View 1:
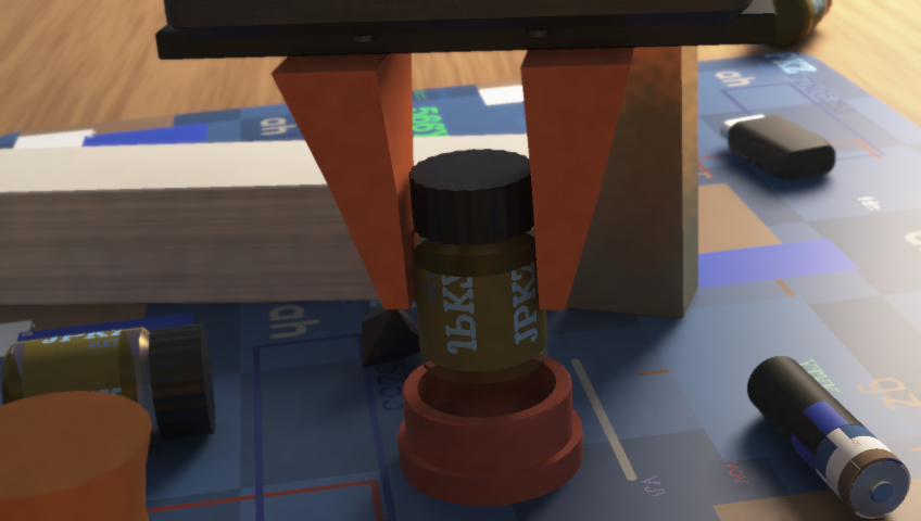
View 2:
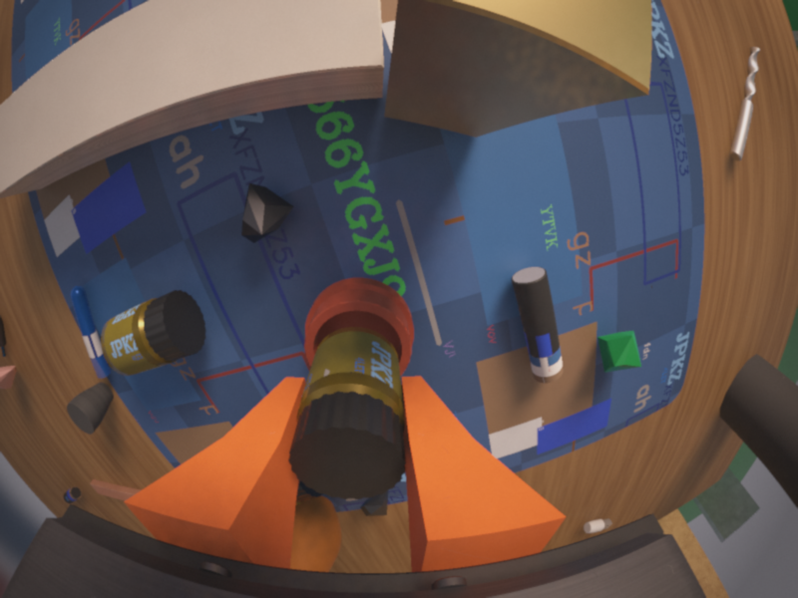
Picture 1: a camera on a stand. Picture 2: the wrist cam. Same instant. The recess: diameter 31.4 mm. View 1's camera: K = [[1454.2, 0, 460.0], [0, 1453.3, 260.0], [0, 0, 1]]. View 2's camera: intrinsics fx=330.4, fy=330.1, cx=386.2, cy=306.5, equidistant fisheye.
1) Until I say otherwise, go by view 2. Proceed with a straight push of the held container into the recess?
Yes. It's lined up and straight, so push it straight in.
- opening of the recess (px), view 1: (486, 383)
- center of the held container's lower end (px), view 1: (484, 362)
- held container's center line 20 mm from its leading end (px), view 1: (479, 280)
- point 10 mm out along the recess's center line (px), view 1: (483, 343)
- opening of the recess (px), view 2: (357, 351)
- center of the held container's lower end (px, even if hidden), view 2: (356, 361)
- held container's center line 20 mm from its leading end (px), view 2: (353, 398)
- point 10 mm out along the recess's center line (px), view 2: (355, 367)
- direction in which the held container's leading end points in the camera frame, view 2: [-0.02, -0.39, 0.92]
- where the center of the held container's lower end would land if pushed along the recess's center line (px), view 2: (357, 352)
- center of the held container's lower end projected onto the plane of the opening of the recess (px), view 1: (486, 384)
